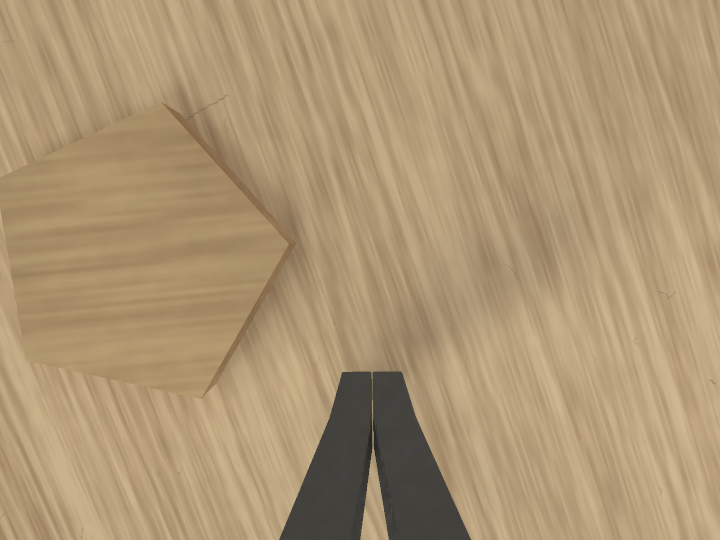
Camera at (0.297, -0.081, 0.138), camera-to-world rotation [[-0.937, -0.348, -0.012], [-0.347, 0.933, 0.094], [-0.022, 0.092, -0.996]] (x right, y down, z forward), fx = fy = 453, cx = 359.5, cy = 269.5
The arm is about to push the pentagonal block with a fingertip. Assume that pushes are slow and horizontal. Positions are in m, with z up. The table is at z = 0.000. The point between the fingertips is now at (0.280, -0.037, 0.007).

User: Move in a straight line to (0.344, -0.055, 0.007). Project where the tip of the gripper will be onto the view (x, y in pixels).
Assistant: (187, 255)

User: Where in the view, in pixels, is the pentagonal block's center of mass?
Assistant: (145, 258)

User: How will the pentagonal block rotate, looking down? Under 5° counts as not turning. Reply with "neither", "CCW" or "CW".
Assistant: CCW

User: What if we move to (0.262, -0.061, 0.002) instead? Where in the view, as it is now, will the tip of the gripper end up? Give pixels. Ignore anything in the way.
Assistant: (453, 328)

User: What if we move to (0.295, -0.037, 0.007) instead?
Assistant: (323, 368)
